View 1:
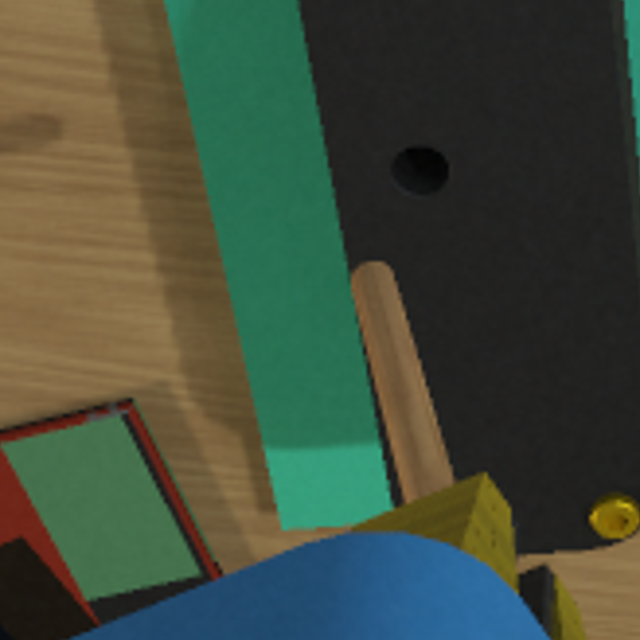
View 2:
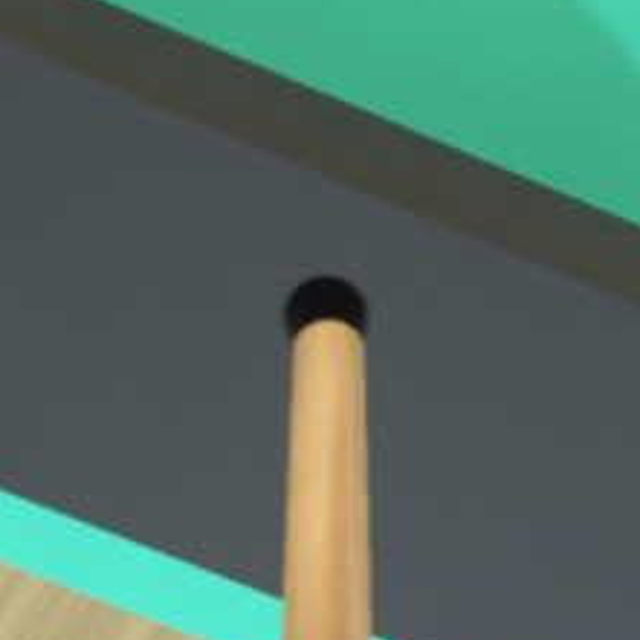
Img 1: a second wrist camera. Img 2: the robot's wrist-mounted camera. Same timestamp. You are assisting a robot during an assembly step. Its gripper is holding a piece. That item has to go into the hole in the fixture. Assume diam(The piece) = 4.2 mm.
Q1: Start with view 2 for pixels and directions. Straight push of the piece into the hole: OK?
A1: No. Tilt the piece's back end 15° toward the camera, pivoting on its tip. Move the piece 0.4 cm away from the camera. Then push it straight in.
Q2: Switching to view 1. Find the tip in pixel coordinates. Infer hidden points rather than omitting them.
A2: (371, 278)
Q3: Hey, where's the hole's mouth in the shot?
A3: (420, 172)
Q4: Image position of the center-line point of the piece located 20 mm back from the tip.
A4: (399, 379)
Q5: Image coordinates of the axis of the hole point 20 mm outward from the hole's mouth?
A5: (404, 282)
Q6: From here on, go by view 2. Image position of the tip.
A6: (328, 347)
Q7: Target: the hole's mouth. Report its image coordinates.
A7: (325, 316)
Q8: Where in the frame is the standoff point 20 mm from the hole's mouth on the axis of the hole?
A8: (319, 416)
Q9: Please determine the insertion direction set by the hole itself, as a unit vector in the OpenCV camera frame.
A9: [-0.01, -0.19, 0.98]
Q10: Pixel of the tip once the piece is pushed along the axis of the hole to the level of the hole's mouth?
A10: (332, 268)
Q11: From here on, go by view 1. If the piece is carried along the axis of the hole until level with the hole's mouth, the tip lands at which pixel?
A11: (388, 182)
